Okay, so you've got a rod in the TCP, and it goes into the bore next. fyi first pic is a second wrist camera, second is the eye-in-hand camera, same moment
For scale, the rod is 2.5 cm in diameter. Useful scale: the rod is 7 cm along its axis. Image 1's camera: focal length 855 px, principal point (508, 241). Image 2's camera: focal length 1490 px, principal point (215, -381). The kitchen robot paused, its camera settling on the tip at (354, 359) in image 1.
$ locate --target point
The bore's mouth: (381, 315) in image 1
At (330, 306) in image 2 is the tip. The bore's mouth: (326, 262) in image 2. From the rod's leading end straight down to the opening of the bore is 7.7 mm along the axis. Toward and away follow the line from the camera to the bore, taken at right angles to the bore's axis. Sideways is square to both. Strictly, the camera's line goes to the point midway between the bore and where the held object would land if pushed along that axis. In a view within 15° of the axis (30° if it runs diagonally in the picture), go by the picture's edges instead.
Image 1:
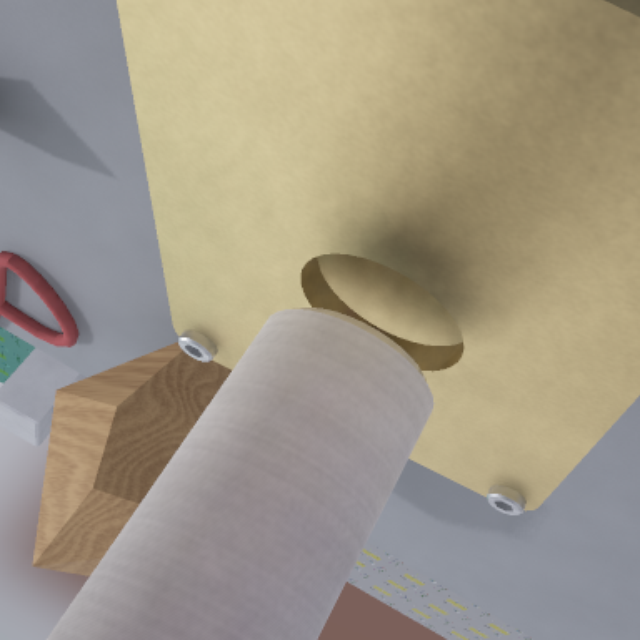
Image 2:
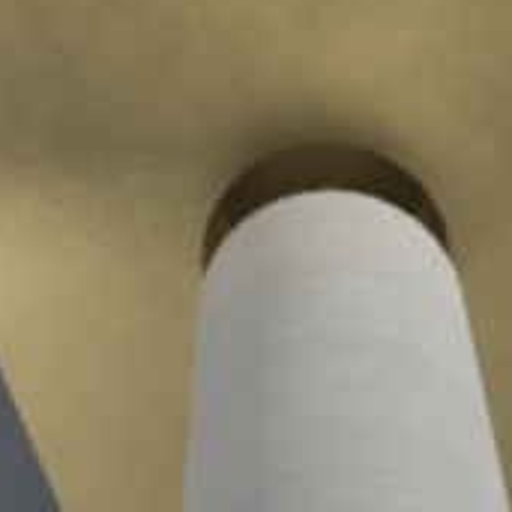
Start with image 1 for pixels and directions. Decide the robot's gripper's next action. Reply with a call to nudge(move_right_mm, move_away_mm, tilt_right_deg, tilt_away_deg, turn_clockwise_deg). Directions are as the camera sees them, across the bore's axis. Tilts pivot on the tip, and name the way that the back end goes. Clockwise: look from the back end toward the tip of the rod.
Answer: nudge(0.0, 0.0, 0, 0, 0)
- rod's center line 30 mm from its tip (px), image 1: (229, 569)
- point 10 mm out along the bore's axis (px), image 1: (346, 373)
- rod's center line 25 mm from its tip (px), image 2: (342, 489)
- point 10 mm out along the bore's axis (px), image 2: (330, 320)
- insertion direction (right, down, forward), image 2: [0.03, -0.12, 0.99]
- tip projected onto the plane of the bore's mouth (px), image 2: (326, 262)
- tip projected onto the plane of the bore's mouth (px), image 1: (380, 315)
